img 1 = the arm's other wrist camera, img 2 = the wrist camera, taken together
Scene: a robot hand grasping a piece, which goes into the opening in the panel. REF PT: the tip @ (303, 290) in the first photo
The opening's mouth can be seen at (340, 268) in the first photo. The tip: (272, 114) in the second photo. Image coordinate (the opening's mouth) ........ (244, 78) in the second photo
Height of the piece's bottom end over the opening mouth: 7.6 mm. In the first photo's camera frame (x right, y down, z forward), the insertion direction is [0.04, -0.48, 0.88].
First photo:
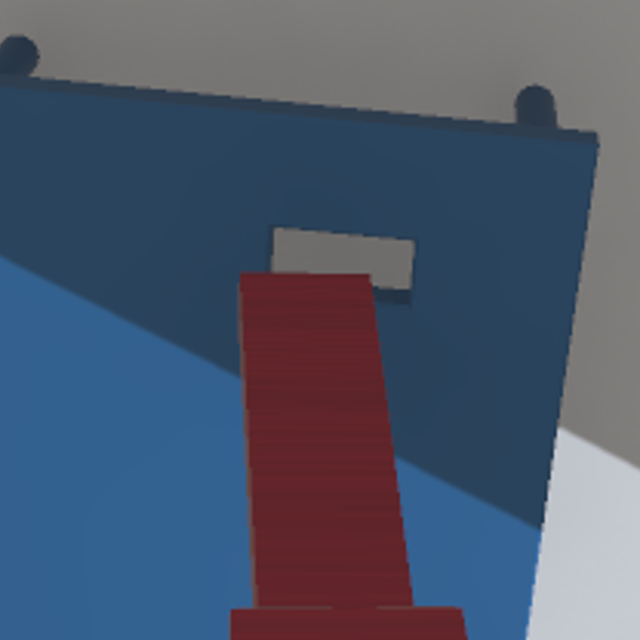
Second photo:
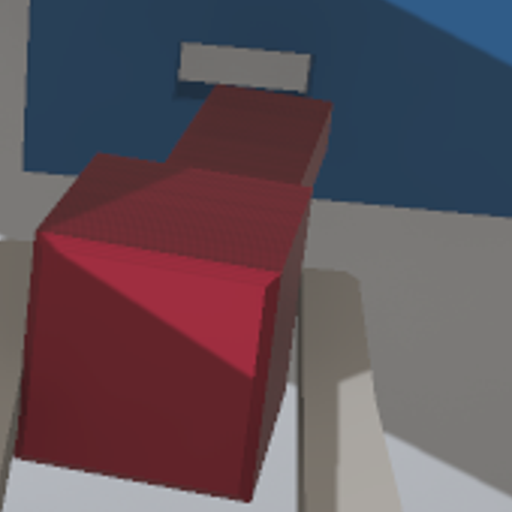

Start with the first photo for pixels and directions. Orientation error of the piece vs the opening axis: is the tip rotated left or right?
Left
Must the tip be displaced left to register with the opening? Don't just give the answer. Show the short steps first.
Tip at (303, 290), opening at (340, 268)
Gap along the axis ≈ 7.6 mm
Pushed straight in, it lands at (308, 263)
Its miss has a component of 32.0 px left
Scale that way ≈ 8.97 px/mm
Offset = 32.0 / 8.97 = 3.6 mm
Answer: No
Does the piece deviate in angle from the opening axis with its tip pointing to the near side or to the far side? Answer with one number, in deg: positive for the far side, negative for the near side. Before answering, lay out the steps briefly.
Tip at (303, 290)
30 mm back along its center line: (321, 488)
If it were straight, that would be at (277, 419)
The difference has a component of 67.4 px to the far side
At about 9.19 px/mm, that's 67.4 / 9.19 = 7.3 mm
Its tail end leans asin(7.3 / 30) = 14° that way, so its tip points to the near side
Answer: -14
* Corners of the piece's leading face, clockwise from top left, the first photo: (244, 272), (364, 274), (360, 308), (243, 306)
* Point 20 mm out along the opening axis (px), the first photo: (328, 344)
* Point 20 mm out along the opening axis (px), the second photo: (240, 168)
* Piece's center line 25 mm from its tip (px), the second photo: (240, 177)
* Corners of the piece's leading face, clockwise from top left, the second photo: (221, 87), (328, 104), (323, 142), (217, 125)
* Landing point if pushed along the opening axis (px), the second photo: (273, 82)
